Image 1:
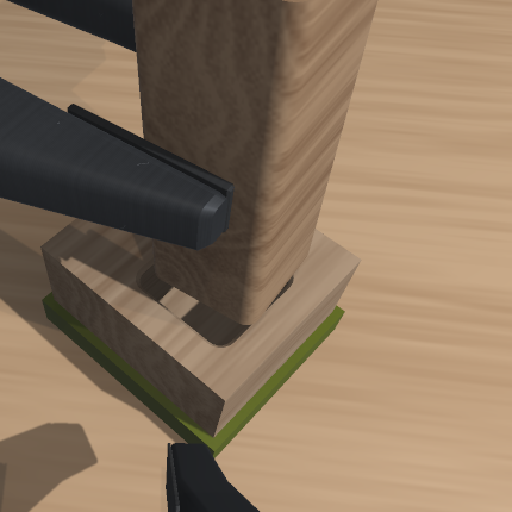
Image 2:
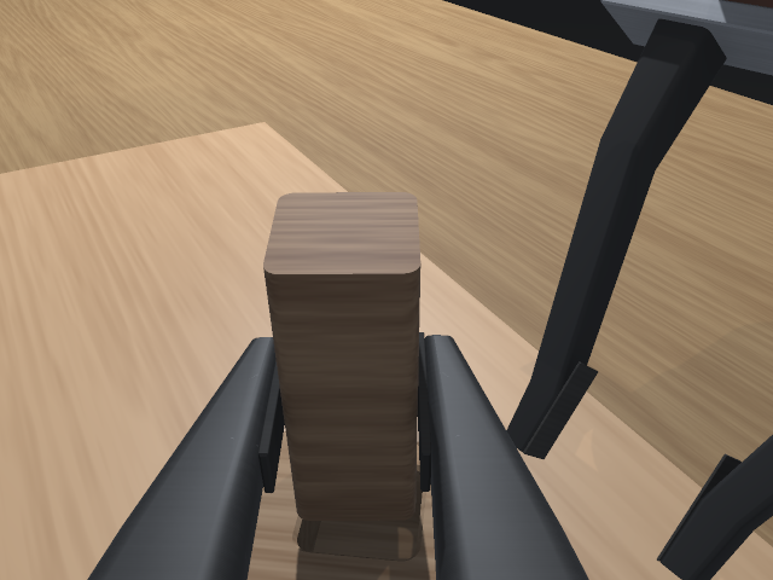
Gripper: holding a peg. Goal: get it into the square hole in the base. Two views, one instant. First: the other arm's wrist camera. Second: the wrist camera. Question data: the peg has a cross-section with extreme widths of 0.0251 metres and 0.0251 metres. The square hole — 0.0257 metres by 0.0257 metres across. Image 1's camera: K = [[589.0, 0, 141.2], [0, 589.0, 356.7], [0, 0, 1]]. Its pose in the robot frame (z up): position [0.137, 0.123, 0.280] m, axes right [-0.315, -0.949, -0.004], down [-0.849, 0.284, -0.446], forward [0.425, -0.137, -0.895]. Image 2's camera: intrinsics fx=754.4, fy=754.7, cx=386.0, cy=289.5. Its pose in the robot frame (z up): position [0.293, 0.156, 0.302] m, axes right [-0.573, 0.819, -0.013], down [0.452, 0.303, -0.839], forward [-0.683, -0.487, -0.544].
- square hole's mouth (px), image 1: x=214, y=277
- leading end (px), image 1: x=231, y=260
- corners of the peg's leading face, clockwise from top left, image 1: x=214, y=199, x=313, y=247, x=250, y=330, x=149, y=273
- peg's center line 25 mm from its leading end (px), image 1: x=240, y=170
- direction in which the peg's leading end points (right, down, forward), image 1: [0.07, 0.49, 0.87]
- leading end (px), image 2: x=357, y=472
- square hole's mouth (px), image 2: x=362, y=505
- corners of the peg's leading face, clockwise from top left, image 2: x=305, y=429, x=413, y=428, x=416, y=520, x=295, y=520
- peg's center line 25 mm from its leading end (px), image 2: x=353, y=391
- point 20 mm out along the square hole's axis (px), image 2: x=359, y=439
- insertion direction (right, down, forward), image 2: [0.01, 0.84, 0.54]
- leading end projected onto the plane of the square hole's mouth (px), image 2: x=358, y=495
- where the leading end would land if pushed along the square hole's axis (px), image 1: x=227, y=280

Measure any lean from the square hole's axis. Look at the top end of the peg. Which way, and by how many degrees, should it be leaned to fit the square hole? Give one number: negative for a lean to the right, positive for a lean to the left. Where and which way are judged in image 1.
-4°

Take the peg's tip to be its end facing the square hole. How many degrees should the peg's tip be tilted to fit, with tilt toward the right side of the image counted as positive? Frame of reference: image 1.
-4°

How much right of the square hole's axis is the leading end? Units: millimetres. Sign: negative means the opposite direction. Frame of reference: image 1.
2.9

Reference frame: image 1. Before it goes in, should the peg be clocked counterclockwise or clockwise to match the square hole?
clockwise

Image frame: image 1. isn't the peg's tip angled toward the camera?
yes

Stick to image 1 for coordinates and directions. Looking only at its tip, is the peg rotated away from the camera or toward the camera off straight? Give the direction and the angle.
Toward the camera, 2°

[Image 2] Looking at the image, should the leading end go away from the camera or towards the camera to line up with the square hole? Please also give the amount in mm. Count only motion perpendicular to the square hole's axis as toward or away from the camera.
2.7 mm towards

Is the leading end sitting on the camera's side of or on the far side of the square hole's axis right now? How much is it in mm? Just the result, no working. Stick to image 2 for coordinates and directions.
2.7 mm to the far side
